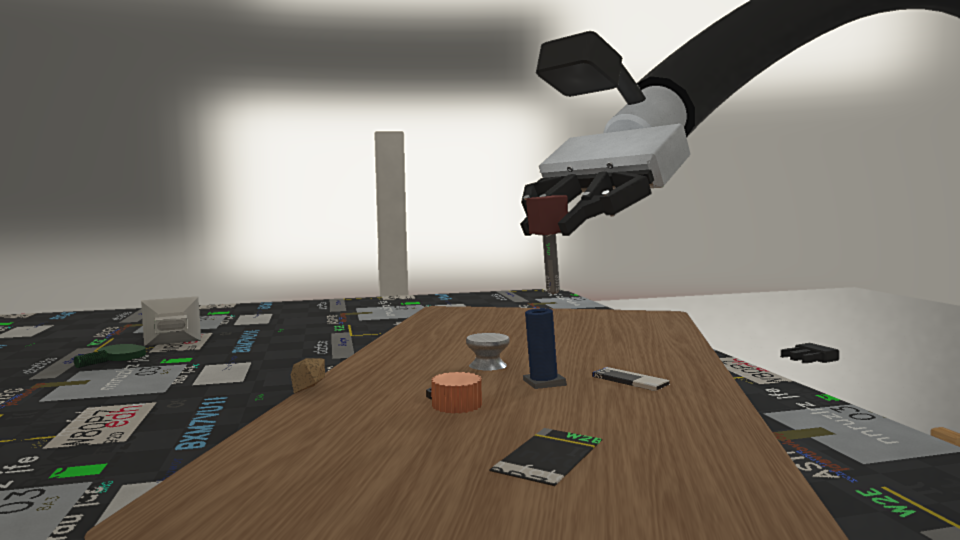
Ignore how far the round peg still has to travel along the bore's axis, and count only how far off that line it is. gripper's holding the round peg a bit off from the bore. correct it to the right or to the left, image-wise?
to the left

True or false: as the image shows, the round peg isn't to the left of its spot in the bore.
True

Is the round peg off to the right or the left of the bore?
It's off to the right.
